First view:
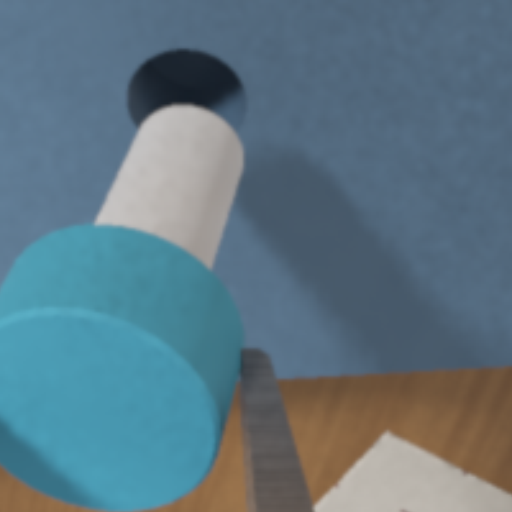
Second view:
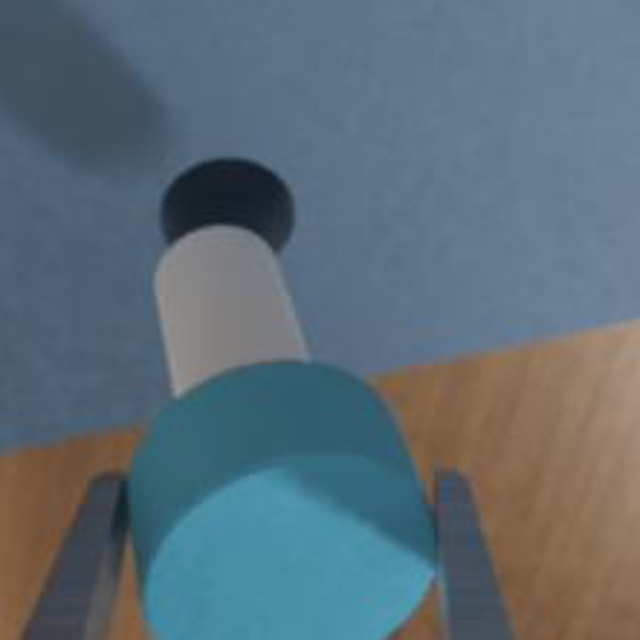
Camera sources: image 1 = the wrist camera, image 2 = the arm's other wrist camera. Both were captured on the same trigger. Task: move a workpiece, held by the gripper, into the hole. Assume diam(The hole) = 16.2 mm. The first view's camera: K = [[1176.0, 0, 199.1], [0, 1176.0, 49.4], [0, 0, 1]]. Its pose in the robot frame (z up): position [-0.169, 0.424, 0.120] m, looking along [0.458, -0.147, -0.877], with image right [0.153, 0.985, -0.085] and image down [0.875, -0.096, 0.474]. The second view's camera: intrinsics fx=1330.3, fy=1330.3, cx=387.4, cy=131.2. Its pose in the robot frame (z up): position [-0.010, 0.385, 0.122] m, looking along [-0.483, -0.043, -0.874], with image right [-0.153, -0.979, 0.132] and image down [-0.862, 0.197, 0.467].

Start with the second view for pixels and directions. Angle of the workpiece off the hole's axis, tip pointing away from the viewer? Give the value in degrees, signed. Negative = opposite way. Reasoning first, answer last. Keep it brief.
If it were straight, the workpiece would be seen about 34° from end-on
It's seen about 34° from end-on
Its tail end leans 34 - 34 = 0°
Final answer: 0
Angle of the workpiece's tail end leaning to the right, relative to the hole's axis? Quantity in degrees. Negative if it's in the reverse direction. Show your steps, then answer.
Tip at [216, 279]
30 mm back along its center line: [263, 460]
If it were straight, that would be at [223, 466]
The difference has a component of 40.7 px to the right
At about 11.11 px/mm, that's 40.7 / 11.11 = 3.7 mm
Its tail end leans asin(3.7 / 30) = 7° that way, so its tip points to the left
Final answer: +7
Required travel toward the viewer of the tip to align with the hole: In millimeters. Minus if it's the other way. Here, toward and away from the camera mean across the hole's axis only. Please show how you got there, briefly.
The second view: tip at [216, 279], hole at [227, 217]
The first view: tip at [189, 153], hole at [186, 102]
Let g be the gap along the axis, d the offset away from the second view's camera, and s the offset to the right in the second view
s ≈ -1.5 mm
In the second view it looks 6.8 mm out along the axis: 0.52 g + 0.85 d + 0.01 s = 6.8
In the first view it looks 6.1 mm out along the axis: 0.52 g - 0.85 d + 0.12 s = 6.1
Solving: g = 12.6 mm, d = 0.3 mm
Final answer: +0.3
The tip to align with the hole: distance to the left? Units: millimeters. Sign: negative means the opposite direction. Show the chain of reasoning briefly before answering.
Tip at [216, 279], hole at [227, 217]
Gap along the axis ≈ 12.5 mm
Pushed straight in, it lands at [214, 219]
Its miss has a component of 13.1 px to the left
Scale that way ≈ 8.51 px/mm
Offset = 13.1 / 8.51 = 1.5 mm
Final answer: -1.5
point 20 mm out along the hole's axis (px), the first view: [170, 189]
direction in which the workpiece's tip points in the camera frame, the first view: [0.21, -0.47, 0.86]
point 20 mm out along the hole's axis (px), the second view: [232, 316]
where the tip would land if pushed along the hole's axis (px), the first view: [198, 101]
